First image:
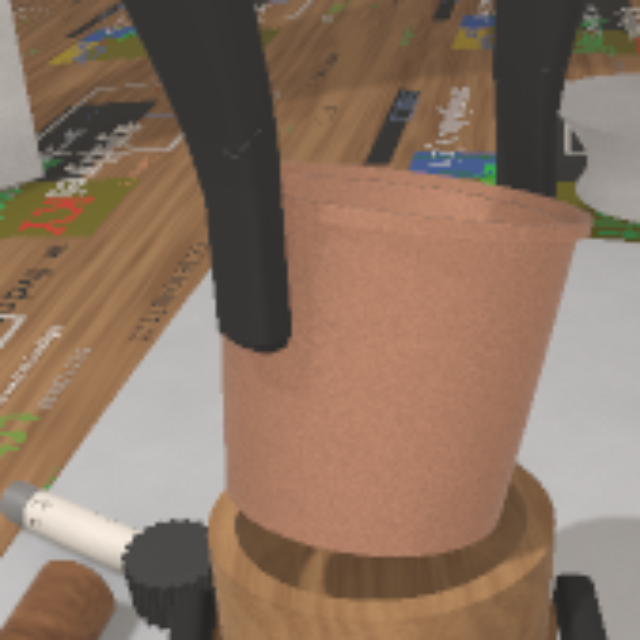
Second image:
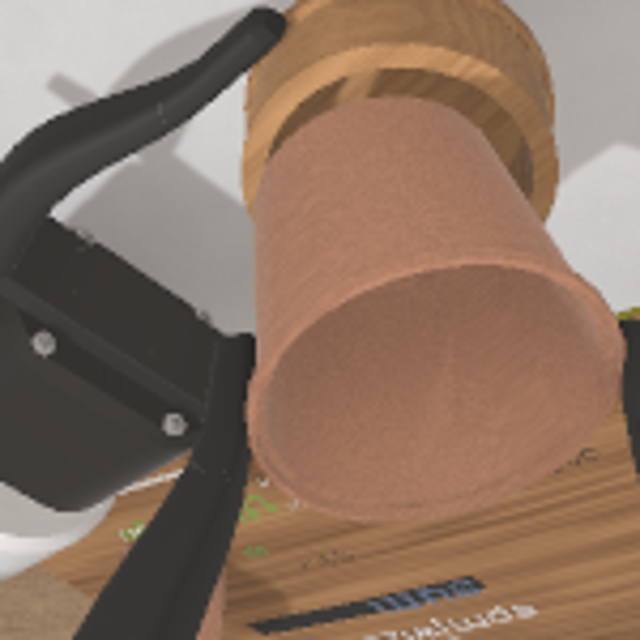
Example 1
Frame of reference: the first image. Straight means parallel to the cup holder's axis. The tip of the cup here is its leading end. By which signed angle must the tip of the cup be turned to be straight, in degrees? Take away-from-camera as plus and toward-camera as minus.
+7°
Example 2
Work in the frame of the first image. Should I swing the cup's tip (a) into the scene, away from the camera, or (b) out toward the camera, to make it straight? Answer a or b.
a
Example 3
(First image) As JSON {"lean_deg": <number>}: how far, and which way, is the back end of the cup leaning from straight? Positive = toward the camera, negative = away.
{"lean_deg": -7}
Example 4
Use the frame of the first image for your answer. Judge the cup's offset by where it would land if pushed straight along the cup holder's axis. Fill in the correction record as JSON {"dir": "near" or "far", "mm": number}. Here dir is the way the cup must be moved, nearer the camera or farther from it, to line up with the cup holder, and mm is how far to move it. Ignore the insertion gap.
{"dir": "far", "mm": 2}
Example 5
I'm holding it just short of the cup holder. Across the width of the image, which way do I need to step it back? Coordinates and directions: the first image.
To the right.
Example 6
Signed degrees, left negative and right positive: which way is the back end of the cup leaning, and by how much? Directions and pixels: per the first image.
+9°
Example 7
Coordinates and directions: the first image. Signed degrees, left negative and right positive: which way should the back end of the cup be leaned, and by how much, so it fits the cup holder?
-9°
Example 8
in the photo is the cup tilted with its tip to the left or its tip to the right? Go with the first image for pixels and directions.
left
